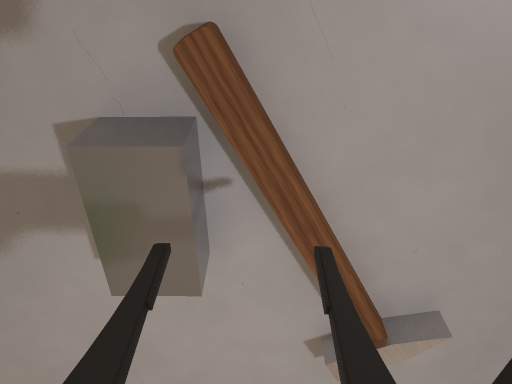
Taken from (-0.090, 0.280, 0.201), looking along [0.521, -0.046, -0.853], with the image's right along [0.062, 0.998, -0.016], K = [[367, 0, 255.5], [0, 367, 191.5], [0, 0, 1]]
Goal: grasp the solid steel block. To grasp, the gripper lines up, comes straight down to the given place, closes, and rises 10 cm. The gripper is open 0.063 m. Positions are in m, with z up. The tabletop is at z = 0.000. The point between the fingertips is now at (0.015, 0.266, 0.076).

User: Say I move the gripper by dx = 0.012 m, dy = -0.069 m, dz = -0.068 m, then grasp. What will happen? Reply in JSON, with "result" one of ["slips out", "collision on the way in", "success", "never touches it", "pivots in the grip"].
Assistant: {"result": "collision on the way in"}

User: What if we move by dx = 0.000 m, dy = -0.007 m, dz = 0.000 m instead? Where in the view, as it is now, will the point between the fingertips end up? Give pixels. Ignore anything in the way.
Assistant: (225, 248)

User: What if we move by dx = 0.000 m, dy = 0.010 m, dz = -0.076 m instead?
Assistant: (264, 166)
